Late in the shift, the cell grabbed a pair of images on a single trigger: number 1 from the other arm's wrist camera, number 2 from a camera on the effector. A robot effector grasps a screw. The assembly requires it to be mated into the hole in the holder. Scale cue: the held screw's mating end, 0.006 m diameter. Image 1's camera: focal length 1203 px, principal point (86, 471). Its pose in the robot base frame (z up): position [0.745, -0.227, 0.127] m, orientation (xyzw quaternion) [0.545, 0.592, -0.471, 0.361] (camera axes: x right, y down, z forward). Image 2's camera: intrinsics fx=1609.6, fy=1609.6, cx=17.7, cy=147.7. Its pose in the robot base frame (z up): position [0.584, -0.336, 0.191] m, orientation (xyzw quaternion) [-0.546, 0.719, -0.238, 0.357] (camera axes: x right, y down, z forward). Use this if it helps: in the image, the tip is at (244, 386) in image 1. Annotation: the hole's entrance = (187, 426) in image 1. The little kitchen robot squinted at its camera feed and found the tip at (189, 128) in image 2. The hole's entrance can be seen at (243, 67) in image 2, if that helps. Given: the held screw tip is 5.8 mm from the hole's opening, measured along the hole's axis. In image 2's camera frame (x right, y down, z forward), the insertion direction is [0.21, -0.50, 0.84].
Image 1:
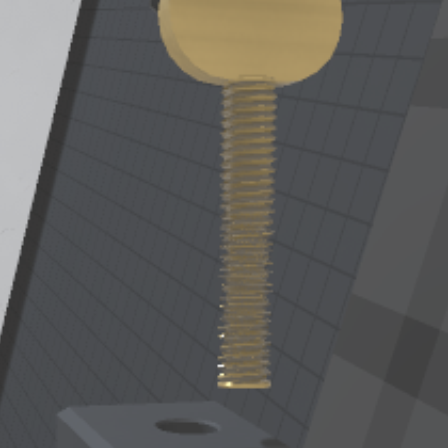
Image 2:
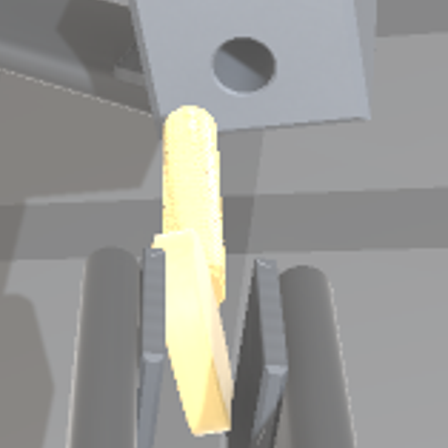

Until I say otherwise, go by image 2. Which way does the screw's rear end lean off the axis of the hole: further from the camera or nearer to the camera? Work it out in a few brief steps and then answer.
Tip at (189, 128)
30 mm back along its center line: (194, 278)
If it were straight, that would be at (152, 280)
The difference has a component of 9.7 px nearer to the camera
At about 8.48 px/mm, that's 9.7 / 8.48 = 1.1 mm
Its rear end leans asin(1.1 / 30) = 2° that way, so its tip points further from the camera
Final answer: Nearer
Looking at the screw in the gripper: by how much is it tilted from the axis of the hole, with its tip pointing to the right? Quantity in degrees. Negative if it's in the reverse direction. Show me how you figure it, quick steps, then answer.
Tip at (189, 128)
30 mm back along its center line: (194, 278)
If it were straight, that would be at (152, 280)
The difference has a component of 40.3 px to the right
At about 10.47 px/mm, that's 40.3 / 10.47 = 3.8 mm
Its rear end leans asin(3.8 / 30) = 7° that way, so its tip points to the left
Final answer: -7
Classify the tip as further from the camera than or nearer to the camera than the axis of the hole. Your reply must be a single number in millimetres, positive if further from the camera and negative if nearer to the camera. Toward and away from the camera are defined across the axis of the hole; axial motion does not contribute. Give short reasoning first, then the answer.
Image 2: tip at (189, 128), hole at (243, 67)
Image 1: tip at (244, 386), hole at (187, 426)
Let g be the gap along the axis, d the offset away from image 2's camera, and s the offset to the right in image 2
s ≈ -4.3 mm
In image 2 it looks 7.8 mm out along the axis: 0.47 g + 0.88 d + 0.02 s = 7.8
In image 1 it looks 4.6 mm out along the axis: 0.97 g + 0.24 s = 4.6
Solving: g = 5.8 mm, d = 5.9 mm
Final answer: 5.9
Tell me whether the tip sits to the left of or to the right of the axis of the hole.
Left
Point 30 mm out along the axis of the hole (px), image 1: (201, 155)
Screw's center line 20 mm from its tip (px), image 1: (247, 199)
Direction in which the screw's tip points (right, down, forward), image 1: [0.00, 0.99, 0.15]
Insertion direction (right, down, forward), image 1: [-0.02, 0.96, 0.28]
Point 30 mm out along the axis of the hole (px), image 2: (214, 208)
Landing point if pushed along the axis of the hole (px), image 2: (195, 103)
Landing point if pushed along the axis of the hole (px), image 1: (240, 437)
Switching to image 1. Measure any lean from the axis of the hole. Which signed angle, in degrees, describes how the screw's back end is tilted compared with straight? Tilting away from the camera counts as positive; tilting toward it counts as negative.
+7°
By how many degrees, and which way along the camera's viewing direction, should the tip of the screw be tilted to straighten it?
7° away from the camera
